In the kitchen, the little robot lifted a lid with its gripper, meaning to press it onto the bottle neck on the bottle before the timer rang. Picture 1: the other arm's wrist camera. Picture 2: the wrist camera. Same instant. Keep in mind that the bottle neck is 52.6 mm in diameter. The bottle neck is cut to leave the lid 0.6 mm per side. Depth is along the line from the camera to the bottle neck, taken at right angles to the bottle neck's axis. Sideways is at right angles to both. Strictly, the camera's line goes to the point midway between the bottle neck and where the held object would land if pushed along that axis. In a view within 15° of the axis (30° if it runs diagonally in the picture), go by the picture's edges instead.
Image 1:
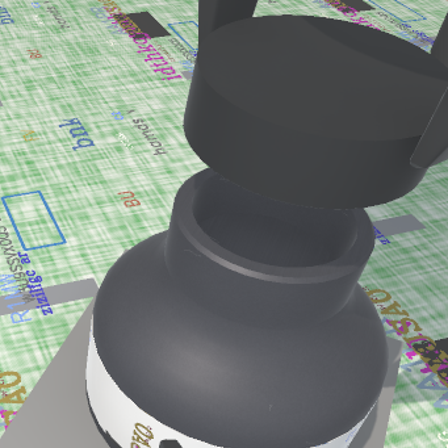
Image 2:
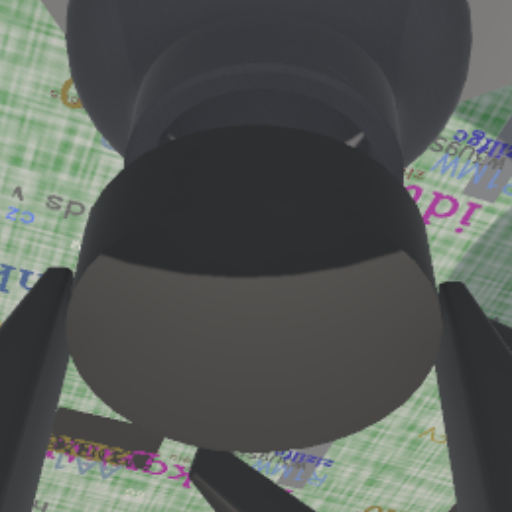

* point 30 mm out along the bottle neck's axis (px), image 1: [307, 111]
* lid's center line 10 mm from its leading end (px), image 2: [255, 304]
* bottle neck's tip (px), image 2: [263, 182]
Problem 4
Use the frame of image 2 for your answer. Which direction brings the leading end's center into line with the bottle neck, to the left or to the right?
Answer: right
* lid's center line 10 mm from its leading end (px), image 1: [314, 99]
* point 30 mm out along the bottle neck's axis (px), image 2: [259, 303]
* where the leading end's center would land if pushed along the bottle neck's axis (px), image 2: [260, 173]
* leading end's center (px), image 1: [300, 136]
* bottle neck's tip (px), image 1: [273, 213]
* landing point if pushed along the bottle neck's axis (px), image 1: [276, 209]
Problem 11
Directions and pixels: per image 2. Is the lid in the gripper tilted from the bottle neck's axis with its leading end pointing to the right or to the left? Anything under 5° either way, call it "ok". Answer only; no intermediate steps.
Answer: ok
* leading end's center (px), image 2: [256, 259]
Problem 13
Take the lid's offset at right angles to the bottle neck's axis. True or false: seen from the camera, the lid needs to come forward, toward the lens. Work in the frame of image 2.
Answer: False
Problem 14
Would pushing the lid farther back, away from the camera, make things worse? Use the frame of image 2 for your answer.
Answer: No
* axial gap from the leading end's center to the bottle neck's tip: 22 mm
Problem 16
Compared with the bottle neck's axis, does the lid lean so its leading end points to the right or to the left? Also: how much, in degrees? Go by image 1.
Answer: 1° left
